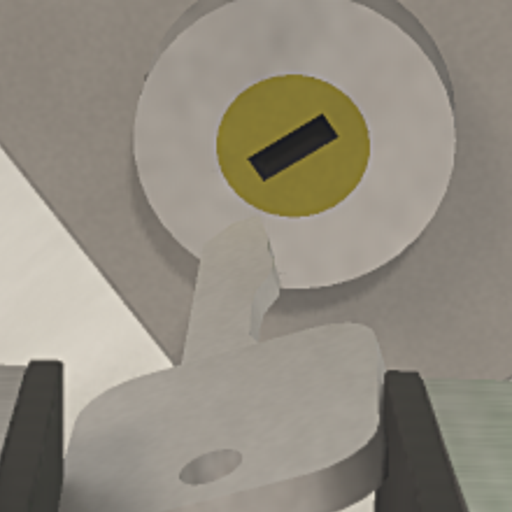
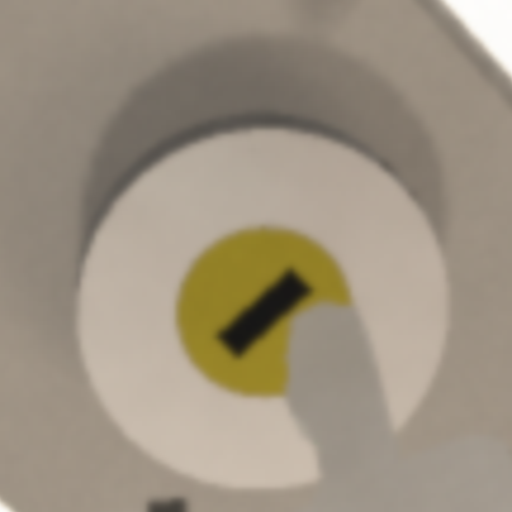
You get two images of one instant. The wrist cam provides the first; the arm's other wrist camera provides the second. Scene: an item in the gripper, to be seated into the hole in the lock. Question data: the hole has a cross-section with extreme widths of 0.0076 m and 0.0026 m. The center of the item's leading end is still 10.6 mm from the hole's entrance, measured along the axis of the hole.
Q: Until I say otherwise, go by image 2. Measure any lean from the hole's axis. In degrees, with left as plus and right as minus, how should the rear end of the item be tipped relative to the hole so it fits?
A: -3°
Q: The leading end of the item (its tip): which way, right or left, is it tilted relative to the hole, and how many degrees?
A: Right, 3°
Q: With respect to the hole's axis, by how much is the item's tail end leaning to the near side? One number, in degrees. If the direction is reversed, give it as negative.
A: -7
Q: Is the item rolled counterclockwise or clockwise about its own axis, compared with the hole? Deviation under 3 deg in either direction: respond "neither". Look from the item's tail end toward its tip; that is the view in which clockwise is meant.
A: Clockwise
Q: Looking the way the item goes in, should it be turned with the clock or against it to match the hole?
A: Against it
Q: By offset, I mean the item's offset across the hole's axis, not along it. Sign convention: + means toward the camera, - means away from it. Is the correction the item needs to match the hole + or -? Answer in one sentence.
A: The correction is -.
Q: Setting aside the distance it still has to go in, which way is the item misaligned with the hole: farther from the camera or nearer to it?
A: Nearer
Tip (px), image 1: [250, 229]
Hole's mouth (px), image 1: [292, 147]
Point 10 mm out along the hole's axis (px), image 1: [285, 202]
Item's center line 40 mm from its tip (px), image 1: [221, 460]
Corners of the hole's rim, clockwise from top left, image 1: [246, 158], [322, 112], [339, 137], [263, 181]
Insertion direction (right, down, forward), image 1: [0.12, -0.61, 0.78]
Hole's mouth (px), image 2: [264, 312]
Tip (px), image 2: [312, 321]
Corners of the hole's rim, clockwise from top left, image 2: [213, 335], [291, 265], [315, 290], [237, 360]
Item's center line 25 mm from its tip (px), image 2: [348, 493]
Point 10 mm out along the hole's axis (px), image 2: [276, 355]
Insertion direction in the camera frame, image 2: [-0.11, -0.30, 0.95]
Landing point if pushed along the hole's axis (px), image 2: [297, 278]
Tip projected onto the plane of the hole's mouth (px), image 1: [259, 170]
